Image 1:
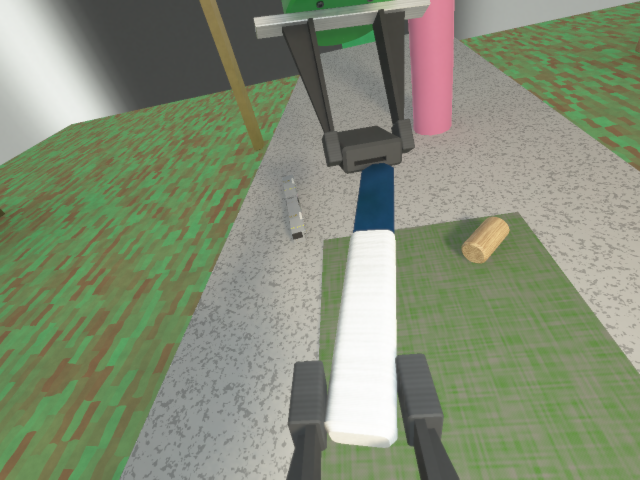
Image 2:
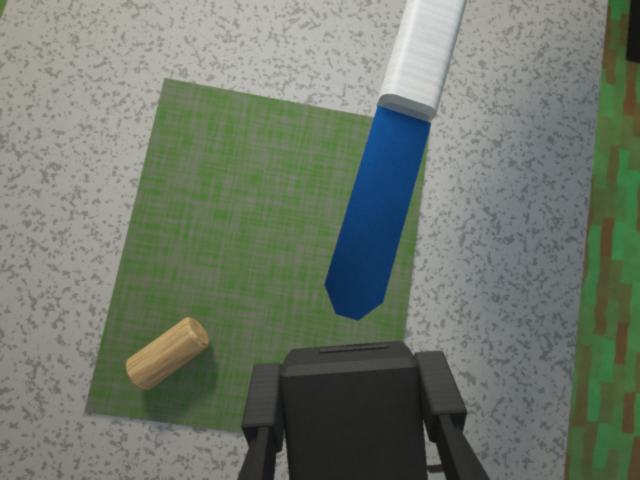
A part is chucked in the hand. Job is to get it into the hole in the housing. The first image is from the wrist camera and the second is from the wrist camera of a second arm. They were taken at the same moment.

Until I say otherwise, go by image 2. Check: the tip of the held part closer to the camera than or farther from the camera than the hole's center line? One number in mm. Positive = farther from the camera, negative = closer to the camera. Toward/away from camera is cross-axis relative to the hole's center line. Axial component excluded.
-1.2
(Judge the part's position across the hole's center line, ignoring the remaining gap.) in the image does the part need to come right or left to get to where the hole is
right
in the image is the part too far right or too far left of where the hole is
too far left
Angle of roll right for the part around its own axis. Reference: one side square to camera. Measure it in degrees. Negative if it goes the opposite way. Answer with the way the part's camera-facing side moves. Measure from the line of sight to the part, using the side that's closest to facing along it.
+9.8
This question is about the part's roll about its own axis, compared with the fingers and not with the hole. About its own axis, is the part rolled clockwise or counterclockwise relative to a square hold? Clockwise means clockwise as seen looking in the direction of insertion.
Counterclockwise
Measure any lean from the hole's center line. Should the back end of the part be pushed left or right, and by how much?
Left, 21.4°
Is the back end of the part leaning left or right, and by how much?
Right, 21.4°
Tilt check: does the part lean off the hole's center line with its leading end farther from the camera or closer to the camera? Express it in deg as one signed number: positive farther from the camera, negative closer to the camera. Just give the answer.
-11.0
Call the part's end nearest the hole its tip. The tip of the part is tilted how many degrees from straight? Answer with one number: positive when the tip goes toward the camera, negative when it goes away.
+11.0°
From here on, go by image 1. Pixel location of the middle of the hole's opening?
(370, 161)
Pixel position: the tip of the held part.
(378, 163)
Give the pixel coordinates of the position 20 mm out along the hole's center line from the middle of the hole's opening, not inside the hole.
(380, 170)
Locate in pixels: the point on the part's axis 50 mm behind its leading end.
(374, 209)
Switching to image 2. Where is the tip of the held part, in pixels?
(346, 317)
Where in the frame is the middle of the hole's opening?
(353, 348)
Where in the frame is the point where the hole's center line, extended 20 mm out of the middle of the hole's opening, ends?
(348, 288)
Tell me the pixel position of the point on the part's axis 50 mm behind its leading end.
(387, 175)
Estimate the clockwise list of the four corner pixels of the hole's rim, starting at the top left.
(320, 349), (386, 344), (388, 347), (320, 353)
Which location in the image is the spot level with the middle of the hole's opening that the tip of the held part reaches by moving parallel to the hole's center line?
(349, 350)
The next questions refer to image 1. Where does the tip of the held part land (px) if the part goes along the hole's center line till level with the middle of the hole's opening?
(372, 159)
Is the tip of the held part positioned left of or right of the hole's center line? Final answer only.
Right
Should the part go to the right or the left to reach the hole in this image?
The left
